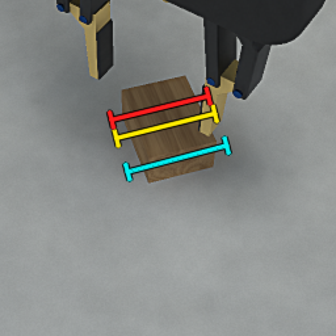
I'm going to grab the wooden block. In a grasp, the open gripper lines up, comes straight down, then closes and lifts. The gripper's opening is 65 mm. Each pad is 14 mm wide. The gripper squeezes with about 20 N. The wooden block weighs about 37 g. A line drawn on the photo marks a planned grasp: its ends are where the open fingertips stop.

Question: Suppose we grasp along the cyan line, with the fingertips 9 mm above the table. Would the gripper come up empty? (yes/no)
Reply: no
